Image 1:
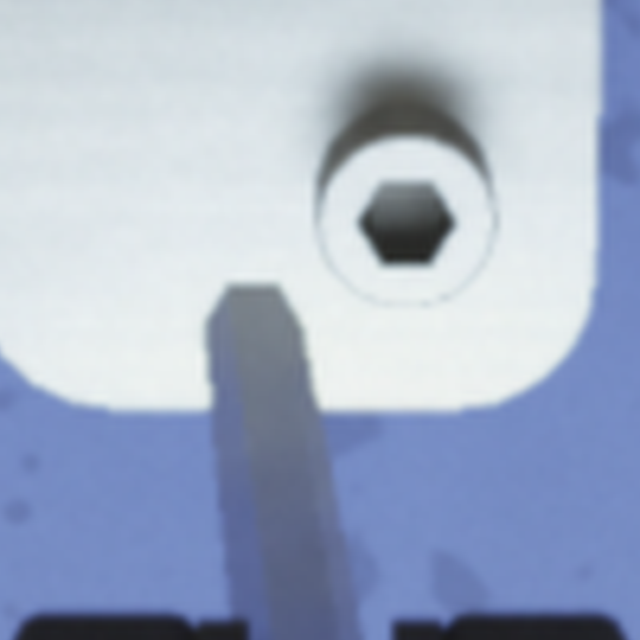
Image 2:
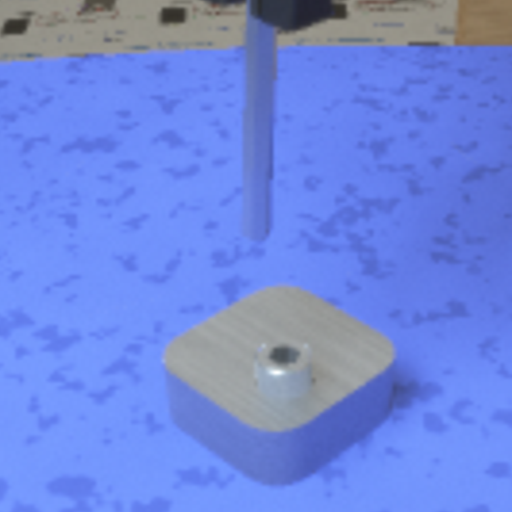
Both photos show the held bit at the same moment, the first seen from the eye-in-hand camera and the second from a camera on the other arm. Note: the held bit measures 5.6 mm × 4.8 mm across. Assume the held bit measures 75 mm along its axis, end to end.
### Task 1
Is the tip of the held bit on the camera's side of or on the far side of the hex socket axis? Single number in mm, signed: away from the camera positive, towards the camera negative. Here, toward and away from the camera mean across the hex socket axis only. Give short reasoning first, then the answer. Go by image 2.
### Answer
Image 2: leading end at (255, 234), hex socket at (284, 355)
Image 1: leading end at (252, 321), hex socket at (406, 223)
Let g be the gap along the axis, d the offset away from image 2's camera, and s the offset to the right in image 2
s ≈ -4.7 mm
In image 2 it looks 22.9 mm out along the axis: 0.78 g + 0.63 d + 0.01 s = 22.9
In image 1 it looks 4.6 mm out along the axis: 0.29 g - 0.7 d - 0.65 s = 4.6
Solving: g = 23.4 mm, d = 7.5 mm
So: +7.5
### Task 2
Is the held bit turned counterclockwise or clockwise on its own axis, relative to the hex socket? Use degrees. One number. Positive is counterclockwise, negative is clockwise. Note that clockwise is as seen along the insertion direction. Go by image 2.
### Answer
0
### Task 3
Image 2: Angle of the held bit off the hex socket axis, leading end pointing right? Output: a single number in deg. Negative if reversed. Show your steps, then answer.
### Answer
Leading end at (255, 234)
30 mm back along its center line: (259, 94)
If it were straight, that would be at (251, 91)
The difference has a component of 8.3 px right
At about 5.84 px/mm, that's 8.3 / 5.84 = 1.4 mm
Its rear end leans asin(1.4 / 30) = 3° that way, so its leading end points left
So: -3
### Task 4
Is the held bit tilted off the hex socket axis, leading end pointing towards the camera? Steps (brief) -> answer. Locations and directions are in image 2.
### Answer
If it were straight, the held bit would be seen about 57° from end-on
It's seen about 54° from end-on
Its rear end leans 57 - 54 = 3° towards the camera, so its leading end points away from the camera
So: No
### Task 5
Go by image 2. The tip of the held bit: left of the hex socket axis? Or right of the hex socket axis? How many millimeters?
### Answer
4.7 mm left
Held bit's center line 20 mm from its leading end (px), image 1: (271, 451)
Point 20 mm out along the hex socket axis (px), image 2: (282, 271)
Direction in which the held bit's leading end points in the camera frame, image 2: [-0.08, 0.67, 0.74]
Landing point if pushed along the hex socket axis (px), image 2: (259, 332)
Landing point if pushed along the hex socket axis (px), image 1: (259, 196)
